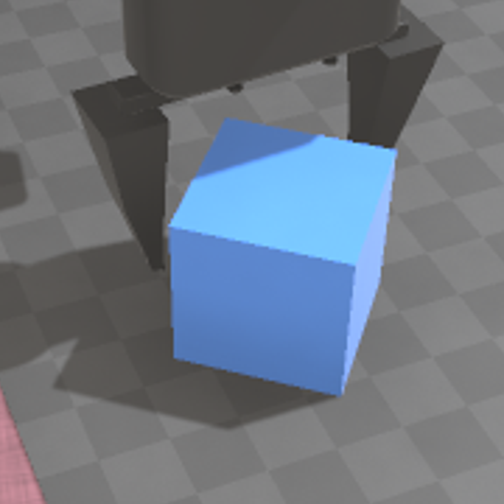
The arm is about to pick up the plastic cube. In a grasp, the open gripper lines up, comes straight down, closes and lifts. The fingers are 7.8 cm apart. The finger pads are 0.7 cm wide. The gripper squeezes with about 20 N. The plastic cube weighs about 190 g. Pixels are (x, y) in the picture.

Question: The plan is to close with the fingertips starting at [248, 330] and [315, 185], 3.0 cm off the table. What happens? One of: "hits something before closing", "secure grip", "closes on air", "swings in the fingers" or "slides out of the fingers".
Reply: secure grip
